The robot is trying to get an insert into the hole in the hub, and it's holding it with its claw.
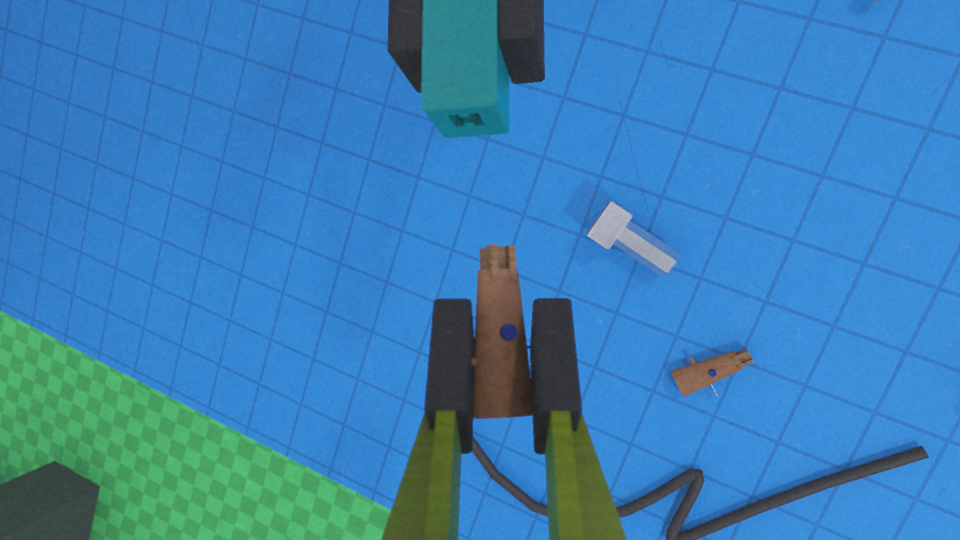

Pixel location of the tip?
(497, 247)
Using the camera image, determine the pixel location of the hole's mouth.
(466, 120)
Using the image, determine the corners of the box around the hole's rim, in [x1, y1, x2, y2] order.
[448, 113, 483, 126]
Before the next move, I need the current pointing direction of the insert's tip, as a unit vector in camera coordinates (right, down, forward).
[-0.03, -0.99, 0.17]
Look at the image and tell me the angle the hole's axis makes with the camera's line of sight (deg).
68
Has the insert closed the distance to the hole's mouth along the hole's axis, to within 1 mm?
no
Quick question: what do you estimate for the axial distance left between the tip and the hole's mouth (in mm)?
27.8
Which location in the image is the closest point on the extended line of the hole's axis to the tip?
(466, 240)
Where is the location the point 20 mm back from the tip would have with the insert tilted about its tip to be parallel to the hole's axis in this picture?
(497, 332)
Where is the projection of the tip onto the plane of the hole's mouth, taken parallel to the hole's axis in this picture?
(496, 134)
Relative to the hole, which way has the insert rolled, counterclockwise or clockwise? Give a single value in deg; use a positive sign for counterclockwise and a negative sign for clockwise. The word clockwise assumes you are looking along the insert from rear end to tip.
-35
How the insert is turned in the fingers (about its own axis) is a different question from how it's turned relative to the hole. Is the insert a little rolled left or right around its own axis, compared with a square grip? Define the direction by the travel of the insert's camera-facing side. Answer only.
right
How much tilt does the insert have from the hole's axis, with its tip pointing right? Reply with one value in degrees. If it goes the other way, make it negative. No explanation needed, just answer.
-2
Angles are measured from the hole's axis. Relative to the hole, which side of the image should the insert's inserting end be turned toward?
Right
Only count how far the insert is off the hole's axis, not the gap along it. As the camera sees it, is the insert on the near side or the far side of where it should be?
the far side
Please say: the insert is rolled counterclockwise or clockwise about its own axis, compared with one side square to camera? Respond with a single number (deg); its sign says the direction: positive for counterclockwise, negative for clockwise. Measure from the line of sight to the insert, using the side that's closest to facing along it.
-26
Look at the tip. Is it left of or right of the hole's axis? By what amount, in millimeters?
7.1 mm right
